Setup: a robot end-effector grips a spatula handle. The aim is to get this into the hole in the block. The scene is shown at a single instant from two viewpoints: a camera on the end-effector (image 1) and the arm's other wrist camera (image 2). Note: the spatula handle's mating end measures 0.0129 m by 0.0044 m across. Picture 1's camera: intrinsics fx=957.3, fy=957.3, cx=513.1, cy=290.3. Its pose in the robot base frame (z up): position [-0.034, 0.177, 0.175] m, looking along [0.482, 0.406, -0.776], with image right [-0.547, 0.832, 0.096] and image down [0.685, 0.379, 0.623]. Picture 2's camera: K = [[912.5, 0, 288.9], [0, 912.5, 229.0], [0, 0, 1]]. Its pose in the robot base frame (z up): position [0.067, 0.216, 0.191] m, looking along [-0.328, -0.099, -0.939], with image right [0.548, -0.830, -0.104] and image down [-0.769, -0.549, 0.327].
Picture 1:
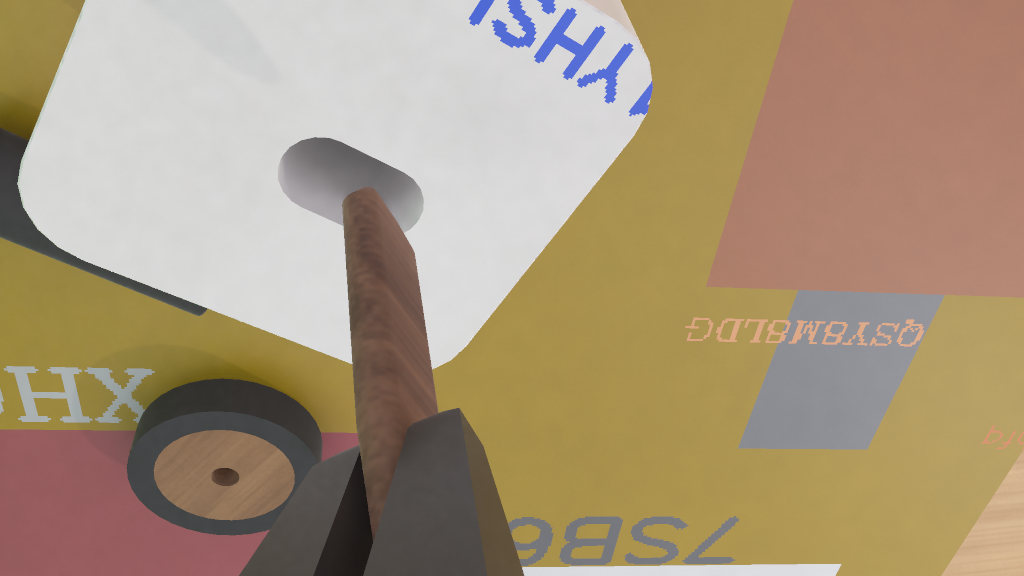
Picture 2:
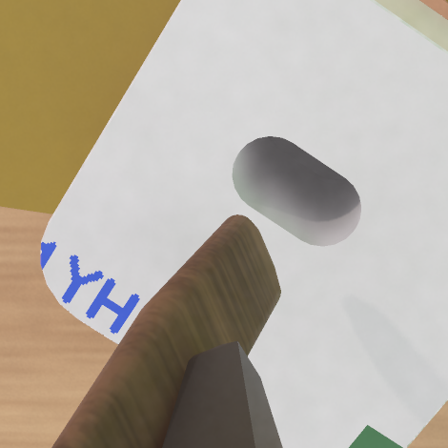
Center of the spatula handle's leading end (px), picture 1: (377, 211)
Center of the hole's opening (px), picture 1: (352, 189)
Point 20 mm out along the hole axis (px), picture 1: (346, 283)
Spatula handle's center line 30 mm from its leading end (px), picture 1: (397, 398)
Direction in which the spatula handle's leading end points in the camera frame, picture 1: [-0.17, -0.66, 0.73]
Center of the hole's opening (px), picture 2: (296, 192)
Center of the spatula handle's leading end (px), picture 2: (258, 252)
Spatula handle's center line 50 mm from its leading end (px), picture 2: (127, 432)
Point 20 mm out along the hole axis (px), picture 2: (280, 239)
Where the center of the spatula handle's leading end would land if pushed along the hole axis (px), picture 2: (269, 222)
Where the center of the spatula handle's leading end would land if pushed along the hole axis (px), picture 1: (378, 157)
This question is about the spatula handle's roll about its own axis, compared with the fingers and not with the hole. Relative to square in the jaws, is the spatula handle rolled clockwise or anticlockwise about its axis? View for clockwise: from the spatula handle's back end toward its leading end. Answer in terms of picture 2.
Clockwise
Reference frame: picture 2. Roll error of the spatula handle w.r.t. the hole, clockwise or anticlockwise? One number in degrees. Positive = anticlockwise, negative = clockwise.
-33
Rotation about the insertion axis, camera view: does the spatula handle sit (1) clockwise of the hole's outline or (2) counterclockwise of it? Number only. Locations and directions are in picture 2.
1
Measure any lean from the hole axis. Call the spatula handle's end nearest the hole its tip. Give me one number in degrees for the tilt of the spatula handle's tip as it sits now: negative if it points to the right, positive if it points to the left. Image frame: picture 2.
-5°
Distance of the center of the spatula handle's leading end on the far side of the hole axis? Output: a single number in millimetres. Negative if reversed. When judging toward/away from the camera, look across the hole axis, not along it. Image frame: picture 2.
5.7
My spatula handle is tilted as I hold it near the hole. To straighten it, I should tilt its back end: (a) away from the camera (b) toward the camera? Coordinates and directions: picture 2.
a
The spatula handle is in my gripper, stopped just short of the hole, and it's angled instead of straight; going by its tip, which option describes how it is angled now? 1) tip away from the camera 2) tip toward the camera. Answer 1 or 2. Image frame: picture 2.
1
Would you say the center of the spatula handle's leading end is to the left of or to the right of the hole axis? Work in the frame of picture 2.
Left
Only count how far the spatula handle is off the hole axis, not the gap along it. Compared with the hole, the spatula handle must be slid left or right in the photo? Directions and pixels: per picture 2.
Right
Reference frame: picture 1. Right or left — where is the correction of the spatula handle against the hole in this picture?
Left
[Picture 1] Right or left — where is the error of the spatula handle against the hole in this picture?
Right
